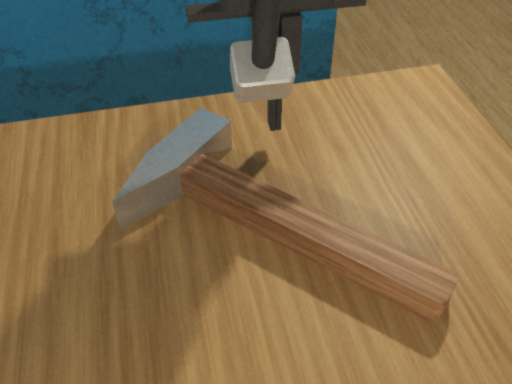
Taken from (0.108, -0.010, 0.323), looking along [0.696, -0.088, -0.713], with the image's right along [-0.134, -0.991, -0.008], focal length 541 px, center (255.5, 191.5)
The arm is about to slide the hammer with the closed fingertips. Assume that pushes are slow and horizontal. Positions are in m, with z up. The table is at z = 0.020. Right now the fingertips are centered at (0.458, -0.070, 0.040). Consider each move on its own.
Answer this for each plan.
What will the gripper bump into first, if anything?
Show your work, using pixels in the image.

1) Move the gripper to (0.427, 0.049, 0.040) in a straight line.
Path of the gripper's tip: (274, 126) to (128, 165)
Height above the table: 0.020 m to 0.020 m
After 0.034 m, a finger hits the hammer at (228, 121).
Answer: The hammer

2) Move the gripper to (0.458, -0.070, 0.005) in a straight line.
Path of the gripper's tip: (274, 126) to (273, 157)
Height above the table: 0.020 m to -0.015 m
After 0.020 m, a finger hits the table at (268, 140).
Answer: The table
